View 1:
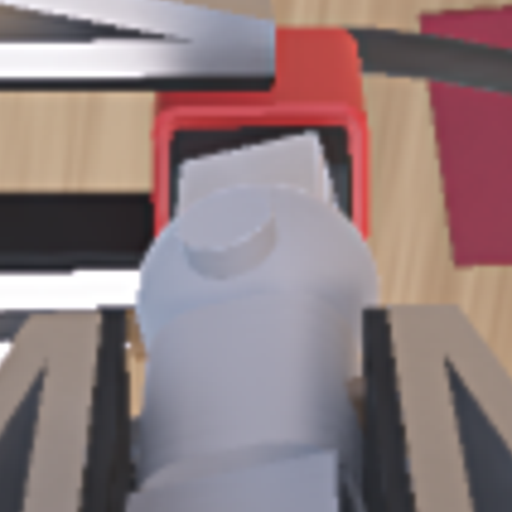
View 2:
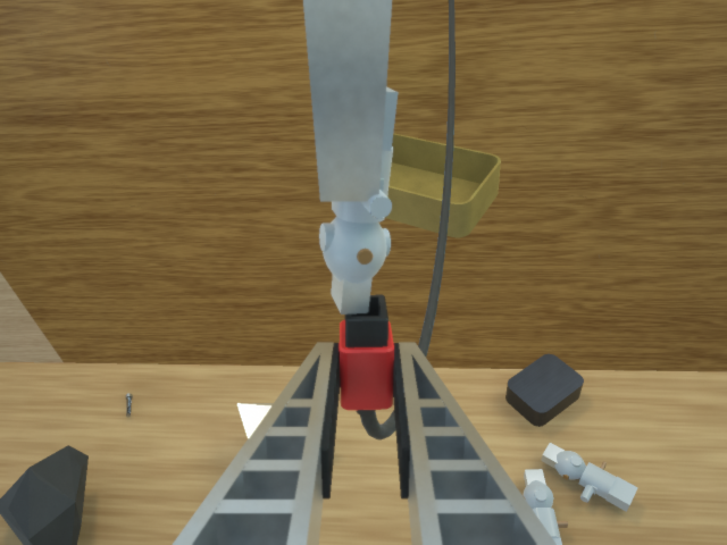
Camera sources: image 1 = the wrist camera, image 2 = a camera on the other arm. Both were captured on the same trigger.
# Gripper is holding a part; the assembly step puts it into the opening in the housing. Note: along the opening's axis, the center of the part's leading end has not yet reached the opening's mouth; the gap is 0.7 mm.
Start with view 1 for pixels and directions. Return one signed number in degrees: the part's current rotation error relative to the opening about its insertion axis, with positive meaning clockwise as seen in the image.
-14

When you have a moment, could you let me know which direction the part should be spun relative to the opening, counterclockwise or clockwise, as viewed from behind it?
Clockwise

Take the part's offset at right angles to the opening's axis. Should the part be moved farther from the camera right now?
Yes

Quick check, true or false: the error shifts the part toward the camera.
True

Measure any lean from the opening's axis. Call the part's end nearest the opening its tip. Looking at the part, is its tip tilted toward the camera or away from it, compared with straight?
toward

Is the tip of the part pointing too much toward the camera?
Yes

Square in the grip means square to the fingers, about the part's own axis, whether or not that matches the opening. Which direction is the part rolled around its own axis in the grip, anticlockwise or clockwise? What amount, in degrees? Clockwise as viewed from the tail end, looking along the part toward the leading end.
anticlockwise, 14 degrees

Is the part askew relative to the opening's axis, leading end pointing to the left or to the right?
right

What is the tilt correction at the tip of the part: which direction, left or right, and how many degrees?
Left, 2°
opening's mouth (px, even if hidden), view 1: x=262, y=231
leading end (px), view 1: x=261, y=184
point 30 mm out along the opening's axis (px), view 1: x=267, y=441
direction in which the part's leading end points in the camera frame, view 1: [0.01, -0.45, 0.89]
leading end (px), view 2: x=349, y=304
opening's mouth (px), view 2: x=365, y=306
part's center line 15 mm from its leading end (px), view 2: x=354, y=248
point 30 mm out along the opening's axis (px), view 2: x=365, y=187
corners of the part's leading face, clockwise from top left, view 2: x=331, y=295, x=356, y=294, x=367, y=313, x=341, y=314
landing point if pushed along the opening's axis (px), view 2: x=349, y=306
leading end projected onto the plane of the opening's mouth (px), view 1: x=260, y=180

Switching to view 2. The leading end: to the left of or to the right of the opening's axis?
left

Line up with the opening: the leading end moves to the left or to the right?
right
